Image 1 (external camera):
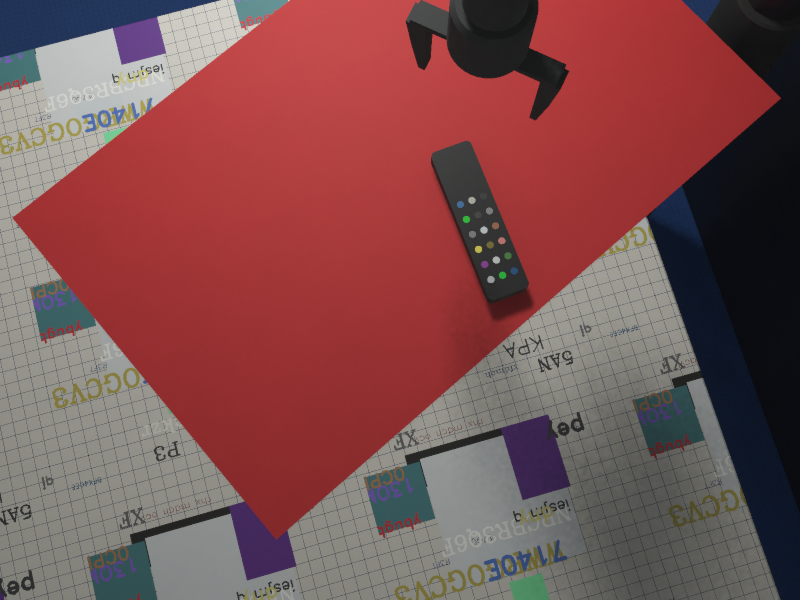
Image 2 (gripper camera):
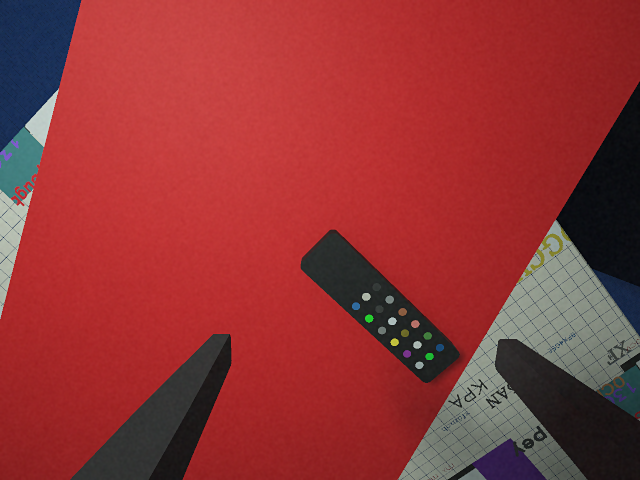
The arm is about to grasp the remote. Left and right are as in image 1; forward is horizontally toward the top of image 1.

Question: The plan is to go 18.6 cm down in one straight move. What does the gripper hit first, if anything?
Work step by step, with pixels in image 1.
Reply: Path of the gripper's tip: (479, 88) to (466, 164)
Height above the table: 17.1 cm to -1.6 cm
After 17.1 cm, a finger hits the table at (512, 175).
Answer: The table
